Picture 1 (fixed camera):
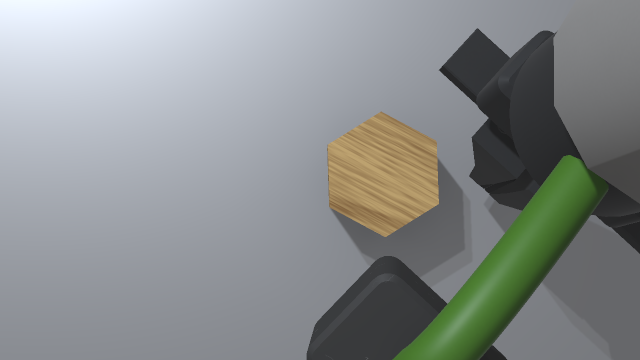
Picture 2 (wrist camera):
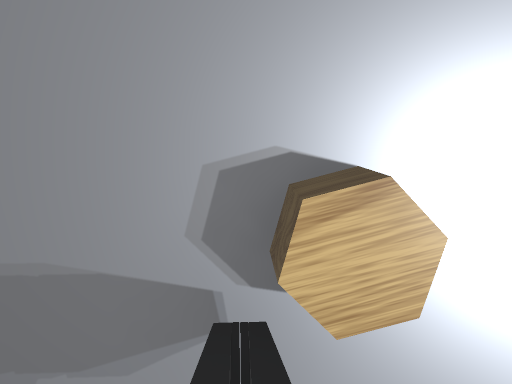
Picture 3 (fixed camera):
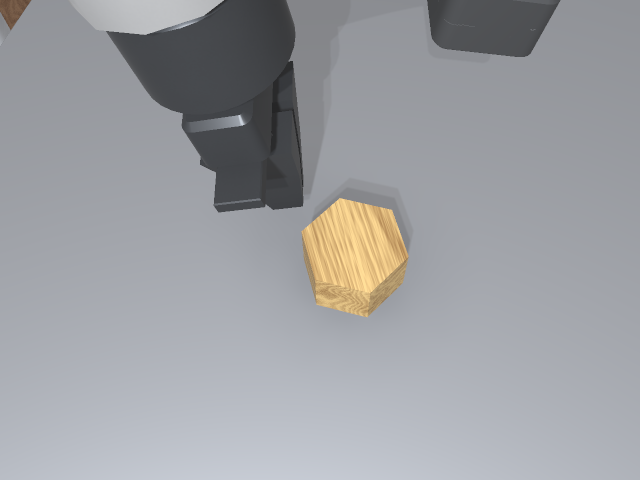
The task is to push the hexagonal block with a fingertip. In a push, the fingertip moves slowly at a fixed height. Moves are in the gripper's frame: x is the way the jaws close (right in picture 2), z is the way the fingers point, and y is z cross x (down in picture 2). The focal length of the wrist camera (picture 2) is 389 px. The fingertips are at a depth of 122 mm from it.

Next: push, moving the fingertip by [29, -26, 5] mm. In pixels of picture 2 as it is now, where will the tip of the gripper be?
[334, 256]

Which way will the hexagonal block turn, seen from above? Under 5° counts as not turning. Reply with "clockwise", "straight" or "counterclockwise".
straight
